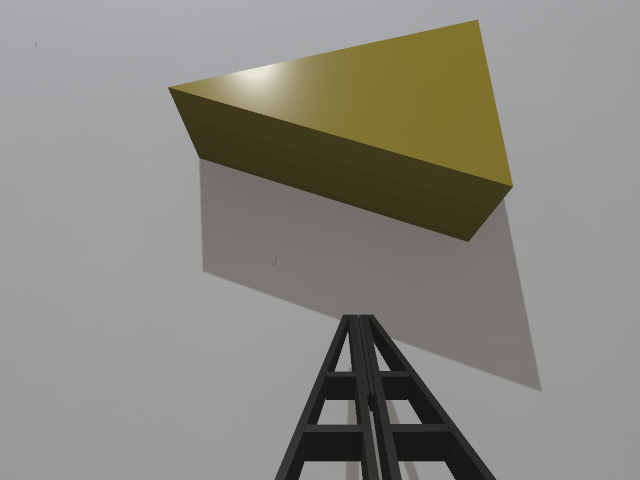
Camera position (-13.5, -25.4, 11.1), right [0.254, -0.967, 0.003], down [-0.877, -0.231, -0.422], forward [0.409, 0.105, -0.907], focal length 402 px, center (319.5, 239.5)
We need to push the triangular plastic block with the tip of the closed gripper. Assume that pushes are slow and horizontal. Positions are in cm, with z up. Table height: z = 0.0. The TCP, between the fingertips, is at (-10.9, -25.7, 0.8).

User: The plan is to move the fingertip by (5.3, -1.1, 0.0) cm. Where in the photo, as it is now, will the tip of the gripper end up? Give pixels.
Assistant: (428, 166)

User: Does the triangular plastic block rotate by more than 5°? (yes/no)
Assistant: yes
